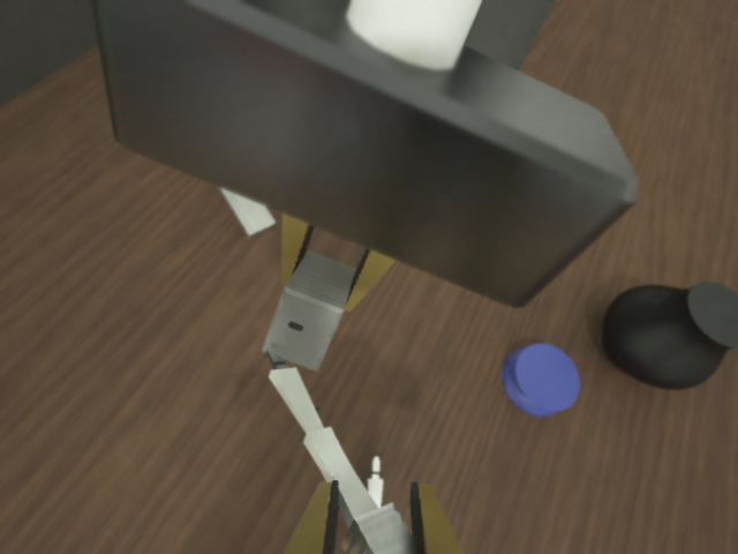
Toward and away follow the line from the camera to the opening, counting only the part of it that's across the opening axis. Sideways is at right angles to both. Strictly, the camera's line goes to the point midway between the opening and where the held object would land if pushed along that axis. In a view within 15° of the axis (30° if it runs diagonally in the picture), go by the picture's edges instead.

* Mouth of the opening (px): x=295, y=326
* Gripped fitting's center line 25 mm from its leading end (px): x=298, y=400
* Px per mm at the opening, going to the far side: 2.4
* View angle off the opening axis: 33°
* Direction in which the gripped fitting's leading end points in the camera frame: [-0.52, -0.47, 0.71]
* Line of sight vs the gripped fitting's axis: 44°
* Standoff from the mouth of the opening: 7.9 mm
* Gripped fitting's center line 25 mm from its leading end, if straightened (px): x=243, y=398
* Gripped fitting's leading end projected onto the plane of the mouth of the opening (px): x=276, y=337

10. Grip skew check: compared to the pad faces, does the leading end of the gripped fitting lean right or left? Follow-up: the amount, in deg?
33° left

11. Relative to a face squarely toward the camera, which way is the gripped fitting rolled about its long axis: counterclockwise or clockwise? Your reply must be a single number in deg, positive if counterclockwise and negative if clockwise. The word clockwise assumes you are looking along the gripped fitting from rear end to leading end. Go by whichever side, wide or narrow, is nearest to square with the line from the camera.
-35

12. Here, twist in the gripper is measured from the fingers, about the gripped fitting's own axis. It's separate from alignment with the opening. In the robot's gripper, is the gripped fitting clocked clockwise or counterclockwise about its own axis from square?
Clockwise

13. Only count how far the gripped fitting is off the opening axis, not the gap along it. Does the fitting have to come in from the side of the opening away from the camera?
Yes

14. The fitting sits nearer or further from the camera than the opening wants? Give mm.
Further, 7.8 mm.

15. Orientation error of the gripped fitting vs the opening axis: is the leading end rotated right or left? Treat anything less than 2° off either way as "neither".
Left

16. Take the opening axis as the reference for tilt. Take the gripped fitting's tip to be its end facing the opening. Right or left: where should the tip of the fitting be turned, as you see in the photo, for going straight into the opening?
right
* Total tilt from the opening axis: 36°
